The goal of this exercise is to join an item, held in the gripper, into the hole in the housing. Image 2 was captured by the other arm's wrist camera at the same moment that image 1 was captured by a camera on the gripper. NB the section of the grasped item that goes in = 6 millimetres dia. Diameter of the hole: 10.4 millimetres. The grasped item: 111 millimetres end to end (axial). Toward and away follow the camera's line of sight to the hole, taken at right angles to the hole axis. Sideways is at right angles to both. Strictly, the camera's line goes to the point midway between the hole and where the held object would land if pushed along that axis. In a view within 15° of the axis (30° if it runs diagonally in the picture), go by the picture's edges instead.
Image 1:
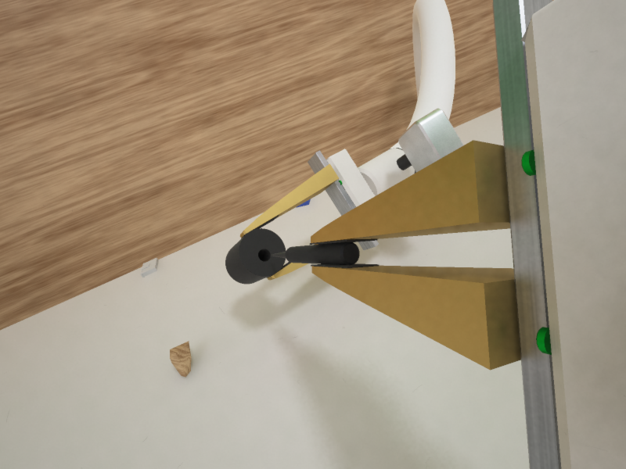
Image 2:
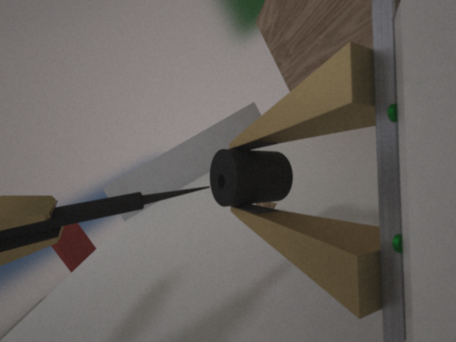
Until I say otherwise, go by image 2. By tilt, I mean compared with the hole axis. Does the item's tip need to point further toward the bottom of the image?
Yes

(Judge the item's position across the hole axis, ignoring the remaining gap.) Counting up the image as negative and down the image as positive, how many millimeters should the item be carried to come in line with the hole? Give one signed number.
-3 mm

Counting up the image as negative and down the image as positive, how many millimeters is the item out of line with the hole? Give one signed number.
+3 mm

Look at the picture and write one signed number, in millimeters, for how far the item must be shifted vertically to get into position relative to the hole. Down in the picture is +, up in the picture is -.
-3 mm

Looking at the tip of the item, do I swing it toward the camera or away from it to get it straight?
Away
